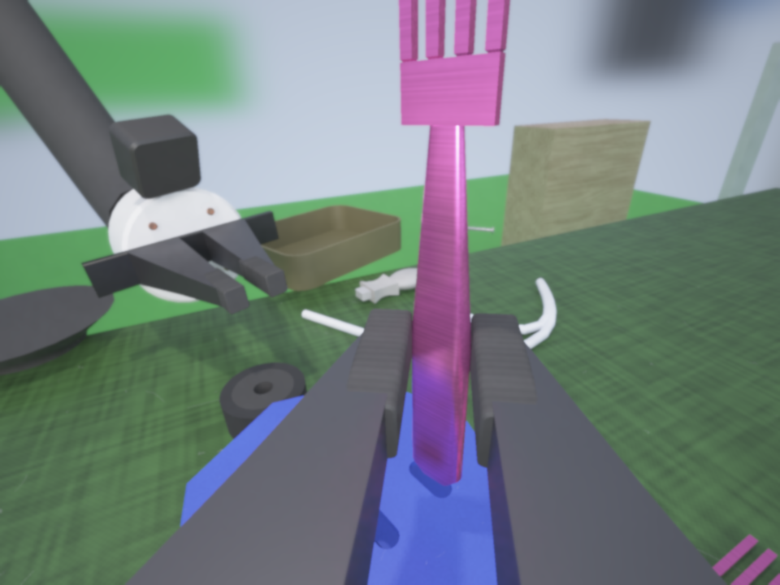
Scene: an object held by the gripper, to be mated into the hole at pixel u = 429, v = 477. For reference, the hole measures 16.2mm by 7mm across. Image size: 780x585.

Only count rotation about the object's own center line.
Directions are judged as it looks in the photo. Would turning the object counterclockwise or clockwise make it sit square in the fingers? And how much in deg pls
Counterclockwise, 31 degrees
